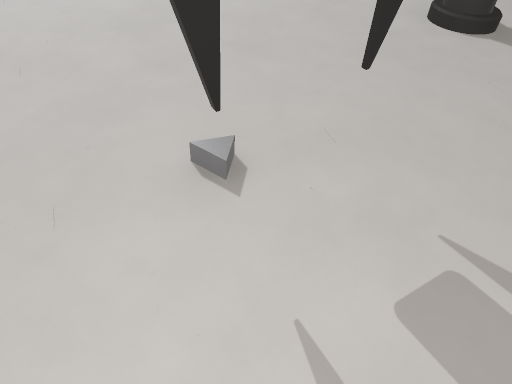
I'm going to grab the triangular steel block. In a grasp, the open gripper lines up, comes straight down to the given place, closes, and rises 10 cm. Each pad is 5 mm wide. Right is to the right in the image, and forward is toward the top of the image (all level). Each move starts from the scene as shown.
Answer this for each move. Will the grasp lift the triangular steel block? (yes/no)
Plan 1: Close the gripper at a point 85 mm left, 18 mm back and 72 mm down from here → no
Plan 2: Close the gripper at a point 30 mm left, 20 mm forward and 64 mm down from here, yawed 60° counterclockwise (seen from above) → no
